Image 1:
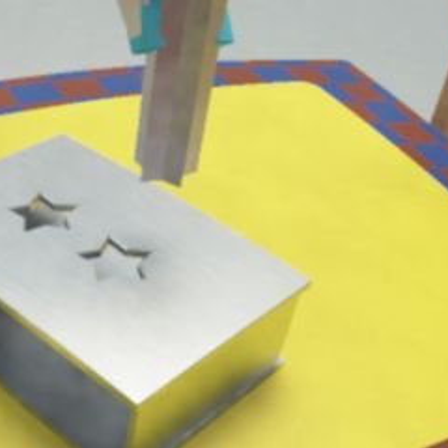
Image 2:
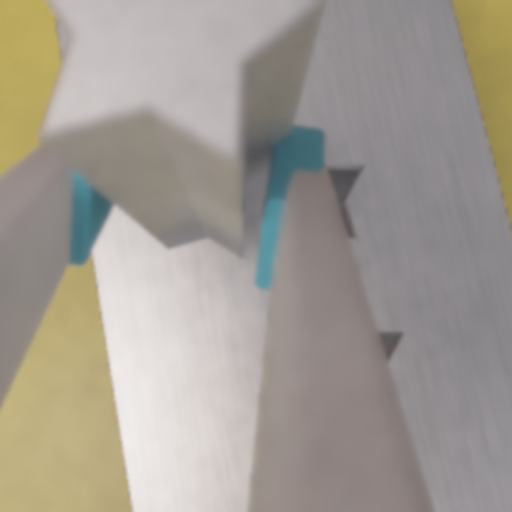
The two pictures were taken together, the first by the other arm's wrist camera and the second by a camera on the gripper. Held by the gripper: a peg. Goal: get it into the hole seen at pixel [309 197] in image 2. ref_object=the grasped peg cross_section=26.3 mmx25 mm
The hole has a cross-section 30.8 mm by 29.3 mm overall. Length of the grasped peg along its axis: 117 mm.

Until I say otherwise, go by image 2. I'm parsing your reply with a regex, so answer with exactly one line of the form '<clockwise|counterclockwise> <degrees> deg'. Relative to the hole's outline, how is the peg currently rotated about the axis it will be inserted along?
clockwise 19 deg
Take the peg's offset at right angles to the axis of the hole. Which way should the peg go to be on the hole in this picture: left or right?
right
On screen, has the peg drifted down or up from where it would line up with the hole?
Down
